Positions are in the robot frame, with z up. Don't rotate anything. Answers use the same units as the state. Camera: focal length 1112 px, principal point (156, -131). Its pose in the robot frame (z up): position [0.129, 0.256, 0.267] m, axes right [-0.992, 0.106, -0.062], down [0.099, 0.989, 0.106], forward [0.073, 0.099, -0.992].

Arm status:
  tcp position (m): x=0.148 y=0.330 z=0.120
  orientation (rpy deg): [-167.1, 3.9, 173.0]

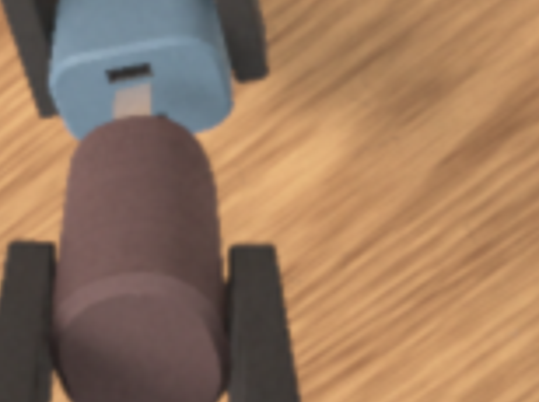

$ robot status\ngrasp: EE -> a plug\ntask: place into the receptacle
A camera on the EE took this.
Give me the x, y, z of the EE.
x=0.148 y=0.330 z=0.120

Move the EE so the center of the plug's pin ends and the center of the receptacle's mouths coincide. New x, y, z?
x=0.149 y=0.328 z=0.114
